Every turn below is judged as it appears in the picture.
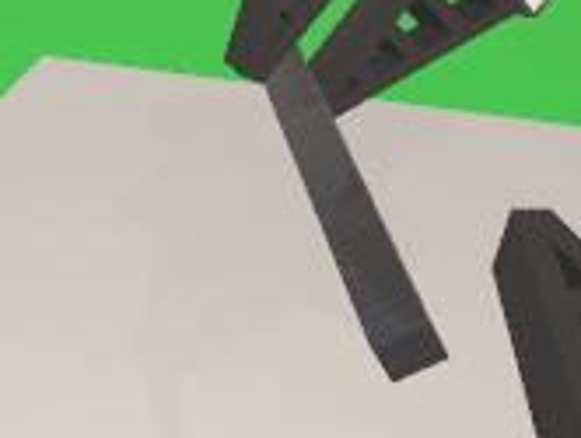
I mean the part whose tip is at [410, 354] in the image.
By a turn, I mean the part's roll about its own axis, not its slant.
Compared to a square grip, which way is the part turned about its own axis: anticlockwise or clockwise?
clockwise

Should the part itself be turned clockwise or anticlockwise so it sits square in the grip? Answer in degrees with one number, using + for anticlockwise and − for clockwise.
16
